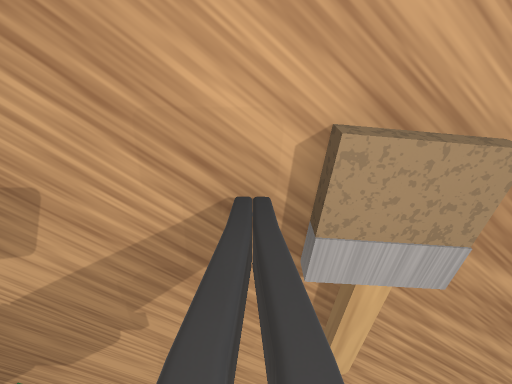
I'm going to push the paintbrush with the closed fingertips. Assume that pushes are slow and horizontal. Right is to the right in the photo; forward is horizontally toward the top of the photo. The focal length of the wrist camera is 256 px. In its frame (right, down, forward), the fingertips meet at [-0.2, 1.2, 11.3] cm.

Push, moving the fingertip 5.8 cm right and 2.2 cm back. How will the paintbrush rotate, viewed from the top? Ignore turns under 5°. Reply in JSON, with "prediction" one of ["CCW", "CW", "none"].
{"prediction": "none"}
